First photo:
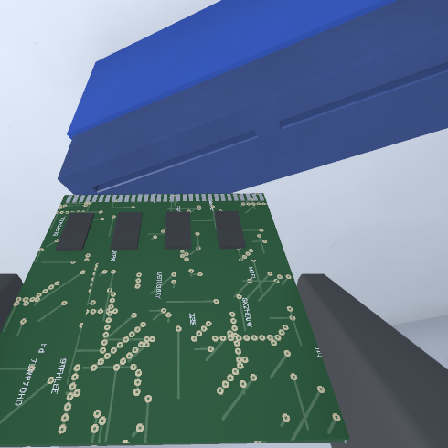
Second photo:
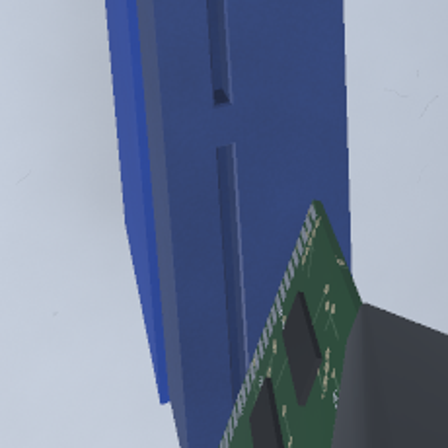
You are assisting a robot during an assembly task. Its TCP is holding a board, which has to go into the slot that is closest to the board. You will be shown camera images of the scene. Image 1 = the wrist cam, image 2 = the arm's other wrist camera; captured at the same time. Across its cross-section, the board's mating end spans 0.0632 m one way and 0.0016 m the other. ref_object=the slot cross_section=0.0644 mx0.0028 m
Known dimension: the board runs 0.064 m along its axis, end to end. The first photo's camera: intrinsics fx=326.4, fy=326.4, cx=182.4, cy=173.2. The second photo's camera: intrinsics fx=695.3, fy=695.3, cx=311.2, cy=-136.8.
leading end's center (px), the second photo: (250, 375)
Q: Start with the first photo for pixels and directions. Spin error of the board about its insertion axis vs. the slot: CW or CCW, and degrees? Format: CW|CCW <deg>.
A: CW 25.1
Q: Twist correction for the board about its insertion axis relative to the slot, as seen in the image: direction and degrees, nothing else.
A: counterclockwise 25.1°
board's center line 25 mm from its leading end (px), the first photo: (161, 255)
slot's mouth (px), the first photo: (168, 164)
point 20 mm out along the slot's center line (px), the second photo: (267, 387)
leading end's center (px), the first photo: (164, 195)
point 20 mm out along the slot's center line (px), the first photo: (167, 207)
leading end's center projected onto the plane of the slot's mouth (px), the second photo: (225, 304)
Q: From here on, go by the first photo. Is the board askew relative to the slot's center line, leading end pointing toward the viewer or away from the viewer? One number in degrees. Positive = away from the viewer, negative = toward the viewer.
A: 10.7
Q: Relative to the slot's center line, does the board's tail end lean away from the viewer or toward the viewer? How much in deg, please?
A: 10.7° toward
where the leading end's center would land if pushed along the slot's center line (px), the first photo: (166, 160)
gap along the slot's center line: 16.6 mm
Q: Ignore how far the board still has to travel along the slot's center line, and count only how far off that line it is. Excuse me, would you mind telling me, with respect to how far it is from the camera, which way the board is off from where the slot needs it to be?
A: Too near the camera
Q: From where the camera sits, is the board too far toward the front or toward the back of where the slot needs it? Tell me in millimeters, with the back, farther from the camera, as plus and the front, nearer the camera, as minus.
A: -1.7 mm
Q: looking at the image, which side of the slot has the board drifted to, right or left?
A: left
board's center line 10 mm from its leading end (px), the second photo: (257, 426)
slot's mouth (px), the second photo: (235, 301)
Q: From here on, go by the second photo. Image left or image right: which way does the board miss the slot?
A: Image left
